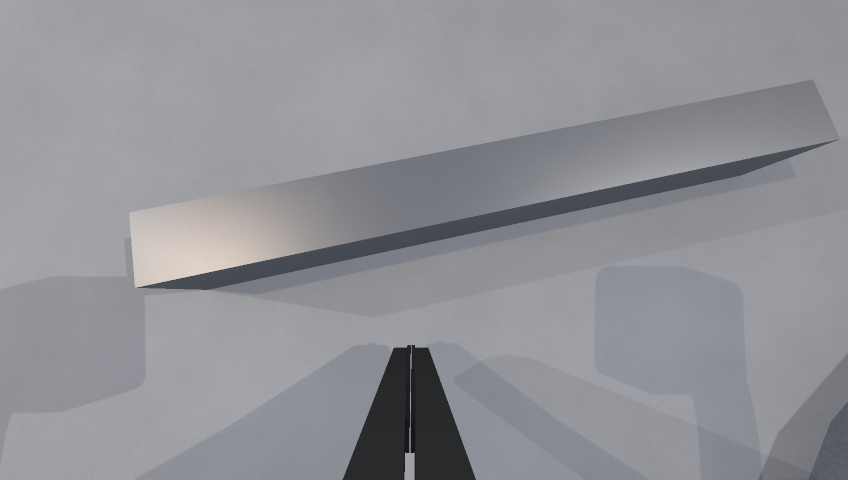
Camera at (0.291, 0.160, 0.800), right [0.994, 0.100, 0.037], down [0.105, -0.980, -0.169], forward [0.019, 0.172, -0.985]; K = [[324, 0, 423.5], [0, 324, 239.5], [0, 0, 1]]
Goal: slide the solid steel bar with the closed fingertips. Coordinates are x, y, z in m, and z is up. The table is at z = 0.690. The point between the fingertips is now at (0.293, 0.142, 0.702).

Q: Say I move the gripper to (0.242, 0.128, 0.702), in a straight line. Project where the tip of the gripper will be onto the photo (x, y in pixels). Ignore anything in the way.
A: (221, 395)

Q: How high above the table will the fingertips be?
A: 0.012 m

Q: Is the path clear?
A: Yes

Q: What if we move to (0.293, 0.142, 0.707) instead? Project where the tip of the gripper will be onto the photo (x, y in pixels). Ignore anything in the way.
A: (410, 364)

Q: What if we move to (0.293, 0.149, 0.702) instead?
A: (413, 333)
